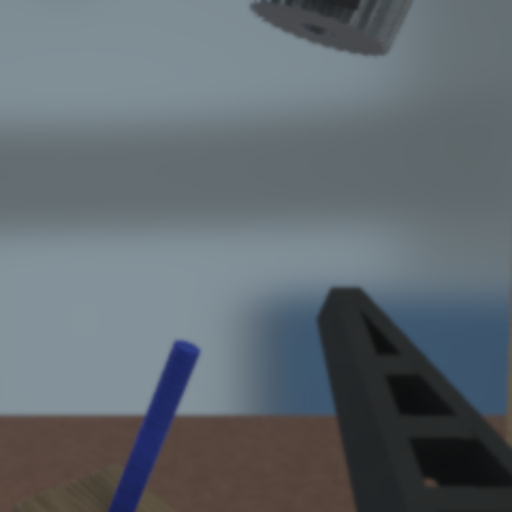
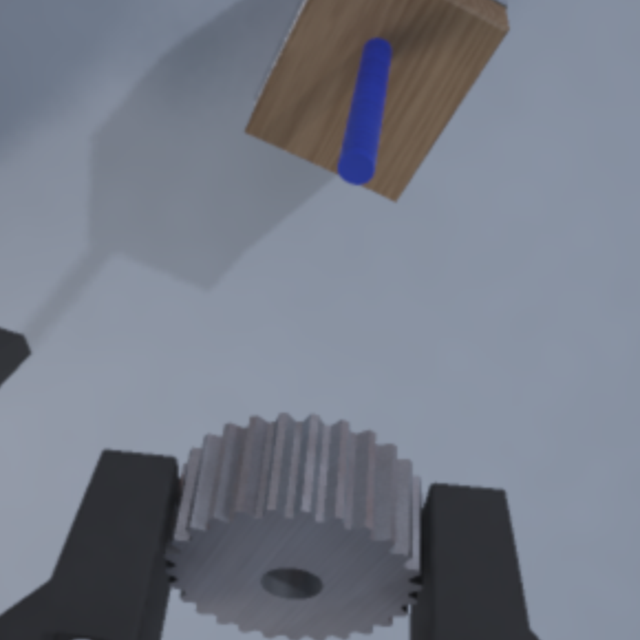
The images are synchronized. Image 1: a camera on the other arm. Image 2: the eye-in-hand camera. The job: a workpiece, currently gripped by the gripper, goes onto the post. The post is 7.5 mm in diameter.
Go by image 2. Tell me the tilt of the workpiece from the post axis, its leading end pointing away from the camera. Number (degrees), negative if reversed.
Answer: -0.9
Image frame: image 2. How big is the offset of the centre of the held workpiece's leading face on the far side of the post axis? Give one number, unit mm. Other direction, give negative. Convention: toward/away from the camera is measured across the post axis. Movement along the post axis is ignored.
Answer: 1
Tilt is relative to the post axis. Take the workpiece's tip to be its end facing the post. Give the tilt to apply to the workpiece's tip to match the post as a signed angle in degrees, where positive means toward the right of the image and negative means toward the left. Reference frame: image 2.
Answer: +3.9°
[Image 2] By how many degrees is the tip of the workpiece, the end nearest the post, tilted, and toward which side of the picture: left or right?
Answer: 3.9° to the left
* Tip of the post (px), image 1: (187, 346)
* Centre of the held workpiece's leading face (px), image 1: (317, 30)
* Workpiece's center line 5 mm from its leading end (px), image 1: (327, 7)
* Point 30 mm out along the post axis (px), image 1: (229, 242)
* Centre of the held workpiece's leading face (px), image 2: (301, 492)
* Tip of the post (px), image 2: (355, 169)
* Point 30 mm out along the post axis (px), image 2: (339, 256)
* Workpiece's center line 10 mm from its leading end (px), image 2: (294, 556)
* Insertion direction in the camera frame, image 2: [0.17, -0.75, 0.64]
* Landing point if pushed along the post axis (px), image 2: (359, 172)
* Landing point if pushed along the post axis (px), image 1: (190, 346)
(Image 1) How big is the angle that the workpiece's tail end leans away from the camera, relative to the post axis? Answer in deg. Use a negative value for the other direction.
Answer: 3.7
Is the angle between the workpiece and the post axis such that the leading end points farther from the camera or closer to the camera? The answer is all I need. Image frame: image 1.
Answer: Closer
